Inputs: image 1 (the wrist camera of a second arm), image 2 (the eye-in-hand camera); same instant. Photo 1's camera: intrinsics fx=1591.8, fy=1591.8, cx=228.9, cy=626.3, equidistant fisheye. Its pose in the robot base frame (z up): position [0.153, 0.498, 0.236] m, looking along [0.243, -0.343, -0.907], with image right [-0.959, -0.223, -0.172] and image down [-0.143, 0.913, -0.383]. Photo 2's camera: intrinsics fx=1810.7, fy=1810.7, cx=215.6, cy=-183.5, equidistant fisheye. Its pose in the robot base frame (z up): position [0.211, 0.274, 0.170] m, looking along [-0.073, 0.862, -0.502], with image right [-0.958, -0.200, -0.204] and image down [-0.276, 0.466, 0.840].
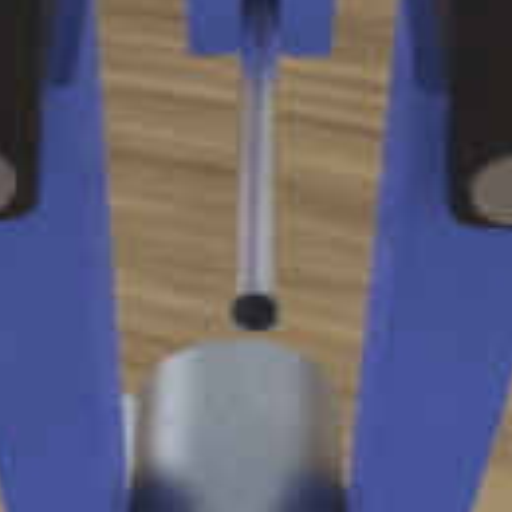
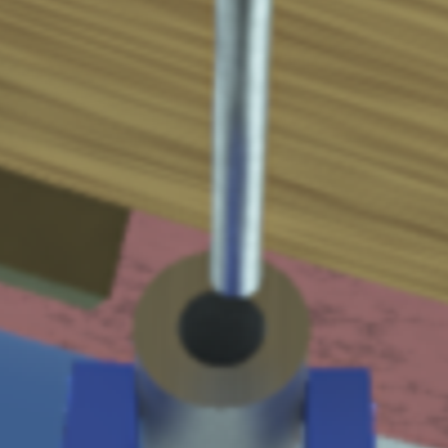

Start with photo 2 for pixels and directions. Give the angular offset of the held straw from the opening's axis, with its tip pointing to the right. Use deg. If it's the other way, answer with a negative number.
0
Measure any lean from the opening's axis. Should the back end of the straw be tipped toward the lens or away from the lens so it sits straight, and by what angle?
Toward the lens, 10°
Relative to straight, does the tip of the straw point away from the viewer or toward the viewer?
toward
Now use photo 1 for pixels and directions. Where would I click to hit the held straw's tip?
(255,312)
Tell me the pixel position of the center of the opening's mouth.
(239,412)
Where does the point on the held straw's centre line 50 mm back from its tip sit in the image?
(259,59)
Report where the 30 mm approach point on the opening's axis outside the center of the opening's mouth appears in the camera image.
(243,172)
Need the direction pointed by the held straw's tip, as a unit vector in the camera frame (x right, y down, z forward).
[-0.02, 0.72, -0.69]
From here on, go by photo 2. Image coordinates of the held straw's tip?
(236,276)
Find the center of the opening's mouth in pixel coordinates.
(221,327)
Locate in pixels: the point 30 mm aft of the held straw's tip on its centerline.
(243,36)
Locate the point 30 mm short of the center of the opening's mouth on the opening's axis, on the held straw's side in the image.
(222,165)
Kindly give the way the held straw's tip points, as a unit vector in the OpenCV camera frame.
[-0.01, 0.79, 0.61]
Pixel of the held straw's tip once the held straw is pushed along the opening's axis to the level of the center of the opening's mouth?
(234,330)
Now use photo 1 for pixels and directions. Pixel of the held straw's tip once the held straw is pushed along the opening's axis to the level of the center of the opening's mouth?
(254,410)
